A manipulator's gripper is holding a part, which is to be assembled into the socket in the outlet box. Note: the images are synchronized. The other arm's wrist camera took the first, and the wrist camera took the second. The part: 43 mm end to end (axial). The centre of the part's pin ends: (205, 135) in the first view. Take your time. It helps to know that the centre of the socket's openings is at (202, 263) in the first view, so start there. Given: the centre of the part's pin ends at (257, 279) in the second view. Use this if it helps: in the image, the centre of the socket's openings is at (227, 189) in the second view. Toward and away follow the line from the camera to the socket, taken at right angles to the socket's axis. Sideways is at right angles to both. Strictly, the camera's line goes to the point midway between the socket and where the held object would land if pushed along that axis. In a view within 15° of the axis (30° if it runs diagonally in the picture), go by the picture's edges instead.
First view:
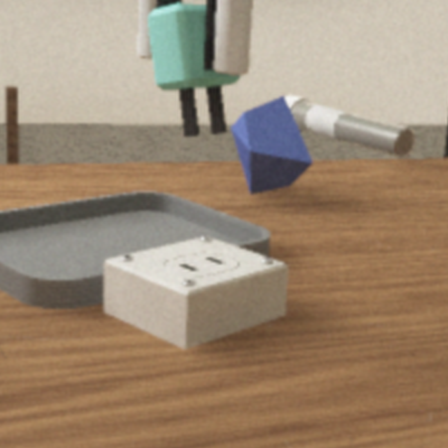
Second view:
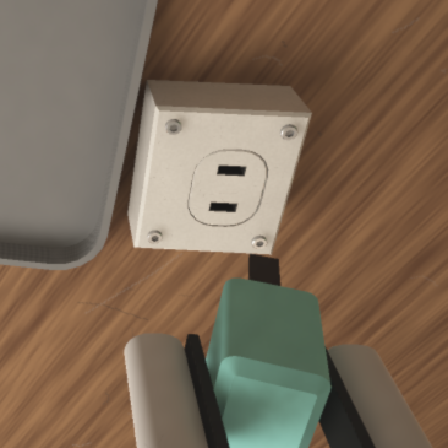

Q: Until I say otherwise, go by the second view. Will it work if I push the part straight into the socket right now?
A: No. Tilt the part's rear end 12° right and 8° away from the camera, pivoting on its tip. Shift the part 0.0021 m right and 0.0047 m away from the camera. Then guide it straight in.
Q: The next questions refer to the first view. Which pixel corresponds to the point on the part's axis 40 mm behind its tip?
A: (191, 17)
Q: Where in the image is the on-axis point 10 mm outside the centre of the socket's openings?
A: (203, 236)
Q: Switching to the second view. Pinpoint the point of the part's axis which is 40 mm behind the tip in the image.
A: (261, 413)
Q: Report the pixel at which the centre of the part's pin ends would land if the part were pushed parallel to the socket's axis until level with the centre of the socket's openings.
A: (214, 179)
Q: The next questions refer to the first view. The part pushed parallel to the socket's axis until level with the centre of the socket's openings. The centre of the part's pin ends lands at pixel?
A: (200, 259)
